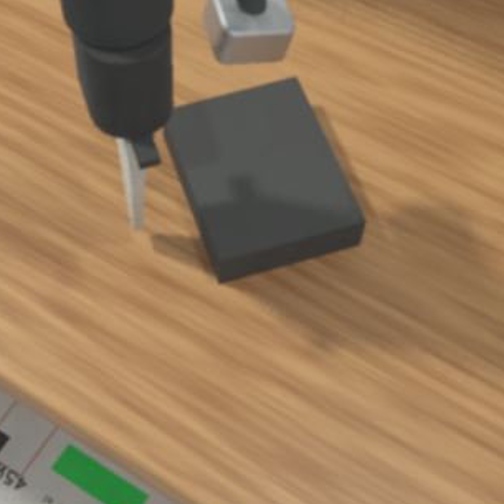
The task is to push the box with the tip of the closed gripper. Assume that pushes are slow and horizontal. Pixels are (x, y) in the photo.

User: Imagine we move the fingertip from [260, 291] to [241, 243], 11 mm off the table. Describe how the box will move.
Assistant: It slides, and turns clockwise by about 5° (seen from above).
